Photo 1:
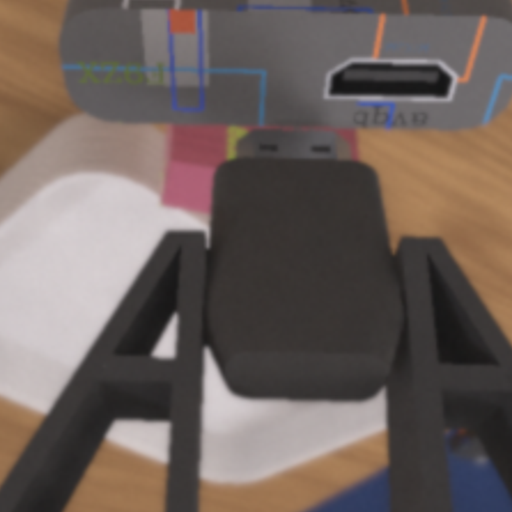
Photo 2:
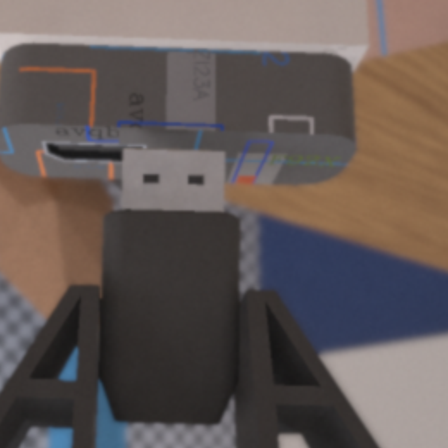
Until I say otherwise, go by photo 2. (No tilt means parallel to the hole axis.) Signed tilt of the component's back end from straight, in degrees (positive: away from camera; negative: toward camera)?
+9°

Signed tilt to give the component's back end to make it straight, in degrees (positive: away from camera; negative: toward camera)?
-9°

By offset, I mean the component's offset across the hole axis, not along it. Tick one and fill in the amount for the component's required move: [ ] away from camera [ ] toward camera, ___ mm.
Away from camera, 7.3 mm

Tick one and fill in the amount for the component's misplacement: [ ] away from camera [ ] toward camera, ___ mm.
Toward camera, 7.3 mm

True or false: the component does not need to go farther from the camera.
False

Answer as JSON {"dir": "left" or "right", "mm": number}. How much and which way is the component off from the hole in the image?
{"dir": "right", "mm": 11.4}

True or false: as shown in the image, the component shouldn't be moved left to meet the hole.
False

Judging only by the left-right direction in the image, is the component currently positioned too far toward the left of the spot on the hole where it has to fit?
No
